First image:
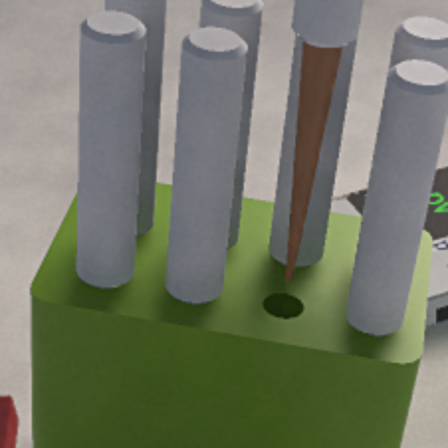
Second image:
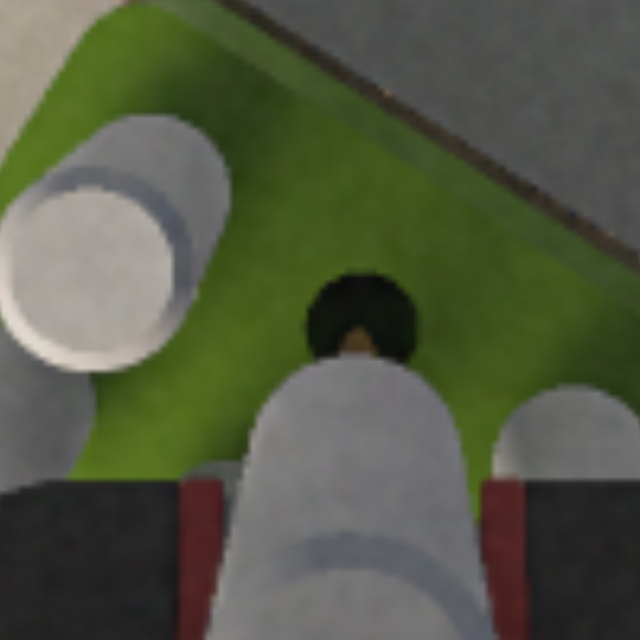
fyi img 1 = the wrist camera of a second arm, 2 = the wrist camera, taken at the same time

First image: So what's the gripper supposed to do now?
It's lined up and straight, so push it straight in.
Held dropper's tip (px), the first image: (288, 280)
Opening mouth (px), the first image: (283, 305)
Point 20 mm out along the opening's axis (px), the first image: (297, 206)
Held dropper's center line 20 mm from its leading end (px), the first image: (303, 178)
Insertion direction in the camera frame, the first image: [-0.10, 0.77, 0.63]
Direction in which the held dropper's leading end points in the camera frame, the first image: [-0.10, 0.77, 0.63]
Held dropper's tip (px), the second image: (357, 338)
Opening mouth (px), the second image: (362, 328)
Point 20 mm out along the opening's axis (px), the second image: (363, 372)
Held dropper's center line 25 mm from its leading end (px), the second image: (356, 397)
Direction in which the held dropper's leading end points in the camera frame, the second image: [0.00, -0.13, 0.99]
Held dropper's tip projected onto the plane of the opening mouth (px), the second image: (357, 328)
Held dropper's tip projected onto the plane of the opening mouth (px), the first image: (285, 305)
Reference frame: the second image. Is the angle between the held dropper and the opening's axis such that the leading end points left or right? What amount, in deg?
0°
